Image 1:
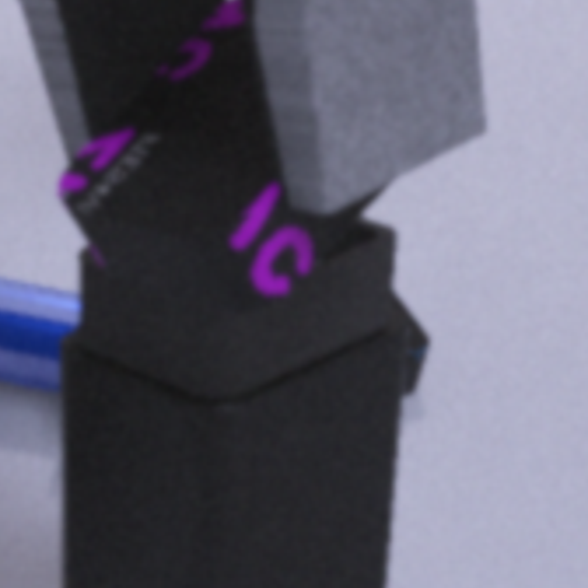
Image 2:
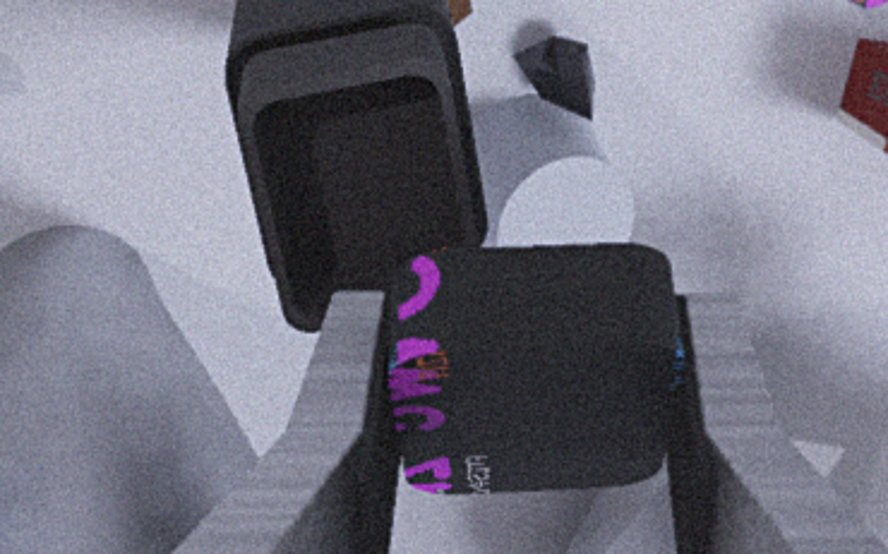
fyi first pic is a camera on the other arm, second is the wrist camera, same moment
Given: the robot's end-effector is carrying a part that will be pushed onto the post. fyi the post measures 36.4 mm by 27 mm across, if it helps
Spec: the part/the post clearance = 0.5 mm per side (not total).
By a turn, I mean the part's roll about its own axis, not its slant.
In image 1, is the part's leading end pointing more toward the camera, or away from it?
away
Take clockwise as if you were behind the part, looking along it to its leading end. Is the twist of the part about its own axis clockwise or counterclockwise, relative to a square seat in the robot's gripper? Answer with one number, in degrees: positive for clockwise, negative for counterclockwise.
0
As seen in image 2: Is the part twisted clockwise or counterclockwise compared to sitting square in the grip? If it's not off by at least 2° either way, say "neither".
neither
